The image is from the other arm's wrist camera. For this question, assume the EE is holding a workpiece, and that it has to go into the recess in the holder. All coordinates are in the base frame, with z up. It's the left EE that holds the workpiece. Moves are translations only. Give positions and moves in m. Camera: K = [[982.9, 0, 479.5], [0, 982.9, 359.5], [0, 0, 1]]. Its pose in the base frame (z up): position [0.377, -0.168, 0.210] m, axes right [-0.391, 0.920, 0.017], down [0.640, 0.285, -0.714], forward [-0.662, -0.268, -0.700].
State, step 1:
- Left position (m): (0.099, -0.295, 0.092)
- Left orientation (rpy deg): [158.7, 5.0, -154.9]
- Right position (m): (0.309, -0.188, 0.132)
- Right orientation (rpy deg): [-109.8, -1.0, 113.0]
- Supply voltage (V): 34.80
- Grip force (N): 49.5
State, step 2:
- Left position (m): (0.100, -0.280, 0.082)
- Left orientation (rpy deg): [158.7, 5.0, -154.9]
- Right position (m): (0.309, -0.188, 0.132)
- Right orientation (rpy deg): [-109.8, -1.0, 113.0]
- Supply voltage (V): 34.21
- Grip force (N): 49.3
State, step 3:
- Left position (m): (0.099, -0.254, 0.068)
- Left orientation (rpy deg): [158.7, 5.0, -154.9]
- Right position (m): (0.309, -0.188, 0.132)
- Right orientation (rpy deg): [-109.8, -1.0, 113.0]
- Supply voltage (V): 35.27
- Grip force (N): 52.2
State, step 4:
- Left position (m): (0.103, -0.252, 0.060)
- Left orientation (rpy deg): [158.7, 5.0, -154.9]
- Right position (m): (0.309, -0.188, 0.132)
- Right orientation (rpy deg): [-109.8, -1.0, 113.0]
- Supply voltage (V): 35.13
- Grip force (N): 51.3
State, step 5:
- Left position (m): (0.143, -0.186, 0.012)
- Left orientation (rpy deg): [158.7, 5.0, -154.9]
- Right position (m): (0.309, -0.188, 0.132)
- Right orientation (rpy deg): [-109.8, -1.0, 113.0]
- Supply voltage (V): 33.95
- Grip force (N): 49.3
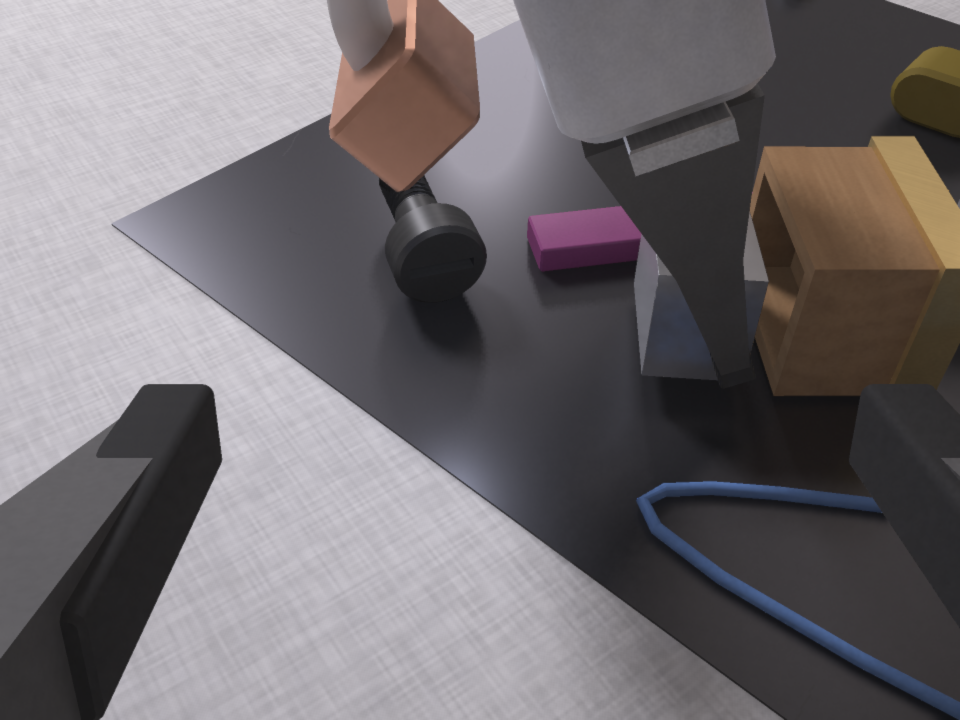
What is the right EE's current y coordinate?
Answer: -0.188 m
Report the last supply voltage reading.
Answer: 33.95 V
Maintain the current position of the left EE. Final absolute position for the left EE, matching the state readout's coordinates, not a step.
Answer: (0.143, -0.186, 0.012)
